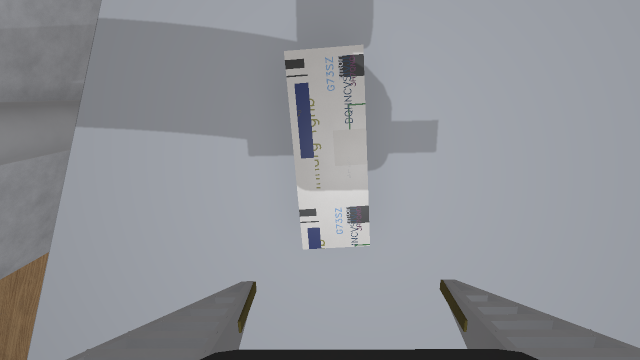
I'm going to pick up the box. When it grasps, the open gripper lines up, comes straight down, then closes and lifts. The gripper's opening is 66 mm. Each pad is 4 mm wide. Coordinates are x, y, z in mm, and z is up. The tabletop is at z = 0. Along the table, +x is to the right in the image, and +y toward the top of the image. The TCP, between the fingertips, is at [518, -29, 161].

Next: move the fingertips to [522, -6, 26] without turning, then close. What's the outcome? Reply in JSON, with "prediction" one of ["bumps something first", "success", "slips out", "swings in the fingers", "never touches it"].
{"prediction": "bumps something first"}

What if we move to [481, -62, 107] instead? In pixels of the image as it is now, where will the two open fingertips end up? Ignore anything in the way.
[215, 278] and [332, 277]

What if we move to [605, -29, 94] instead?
[435, 217] and [555, 215]

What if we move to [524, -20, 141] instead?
[279, 237] and [439, 235]

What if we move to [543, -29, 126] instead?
[326, 242] and [469, 241]

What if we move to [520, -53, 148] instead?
[271, 316] and [429, 315]

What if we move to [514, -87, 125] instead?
[269, 341] and [396, 341]
